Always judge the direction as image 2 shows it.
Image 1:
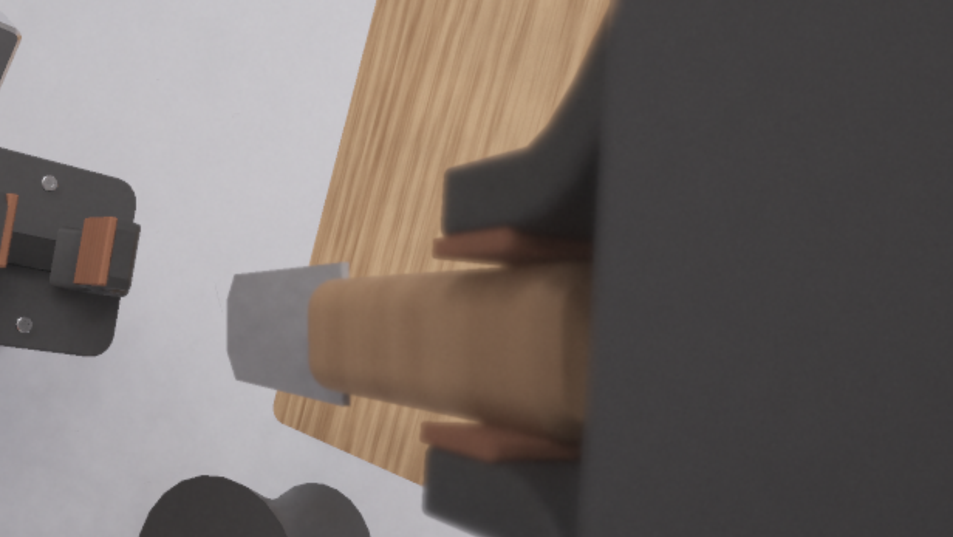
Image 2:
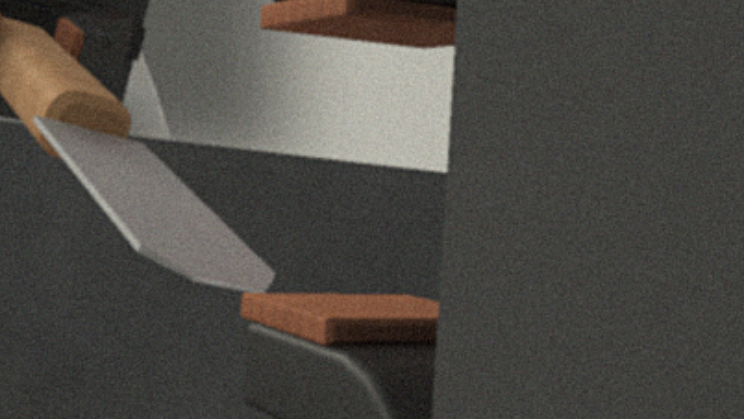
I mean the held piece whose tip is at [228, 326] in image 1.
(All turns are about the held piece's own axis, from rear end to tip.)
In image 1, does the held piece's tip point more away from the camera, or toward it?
Away
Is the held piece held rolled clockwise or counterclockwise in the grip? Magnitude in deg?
Clockwise, 5.0°
